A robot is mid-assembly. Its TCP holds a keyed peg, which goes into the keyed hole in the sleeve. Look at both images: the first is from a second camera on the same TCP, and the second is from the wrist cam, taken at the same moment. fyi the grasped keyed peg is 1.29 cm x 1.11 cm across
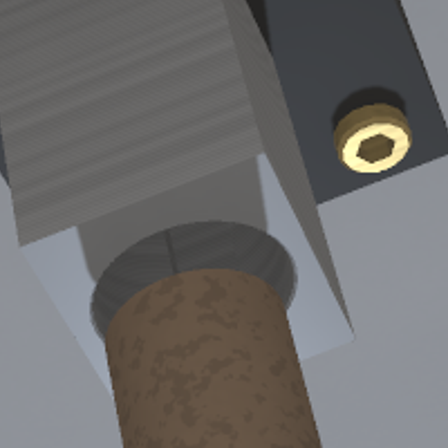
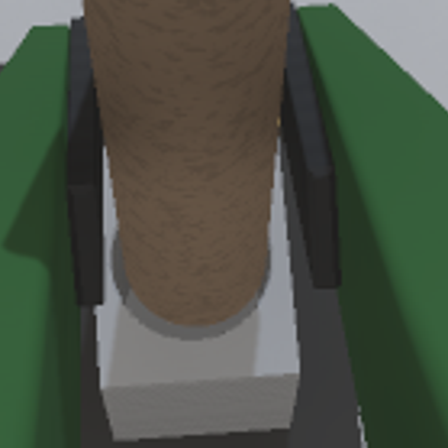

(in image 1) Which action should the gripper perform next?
It's lined up and straight, so slide it straight in.
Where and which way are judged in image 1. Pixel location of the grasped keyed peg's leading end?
[196, 332]
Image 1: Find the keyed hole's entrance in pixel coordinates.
[194, 295]
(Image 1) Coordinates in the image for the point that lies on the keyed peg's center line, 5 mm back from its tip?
[210, 397]
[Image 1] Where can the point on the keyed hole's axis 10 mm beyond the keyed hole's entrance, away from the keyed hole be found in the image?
[224, 424]
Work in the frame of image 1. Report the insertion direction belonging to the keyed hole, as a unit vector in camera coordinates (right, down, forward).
[-0.22, -0.59, 0.78]
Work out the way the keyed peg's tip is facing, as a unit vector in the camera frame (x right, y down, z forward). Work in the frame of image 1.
[-0.22, -0.59, 0.78]
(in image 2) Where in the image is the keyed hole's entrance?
[190, 258]
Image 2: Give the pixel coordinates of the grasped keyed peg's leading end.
[194, 255]
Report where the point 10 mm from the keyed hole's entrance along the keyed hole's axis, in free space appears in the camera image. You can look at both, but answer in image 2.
[189, 228]
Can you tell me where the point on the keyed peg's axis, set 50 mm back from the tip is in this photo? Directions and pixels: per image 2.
[188, 54]
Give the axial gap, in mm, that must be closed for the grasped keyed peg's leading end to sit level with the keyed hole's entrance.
3.2 mm
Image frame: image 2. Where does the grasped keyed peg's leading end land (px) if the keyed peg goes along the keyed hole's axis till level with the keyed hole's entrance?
[195, 264]
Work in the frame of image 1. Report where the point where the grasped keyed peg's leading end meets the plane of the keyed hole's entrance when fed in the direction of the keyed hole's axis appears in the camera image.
[186, 292]
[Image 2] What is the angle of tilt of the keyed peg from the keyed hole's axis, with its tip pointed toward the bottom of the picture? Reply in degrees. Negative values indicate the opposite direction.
0
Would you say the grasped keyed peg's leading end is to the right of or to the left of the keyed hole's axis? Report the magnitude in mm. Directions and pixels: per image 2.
right, 0.4 mm
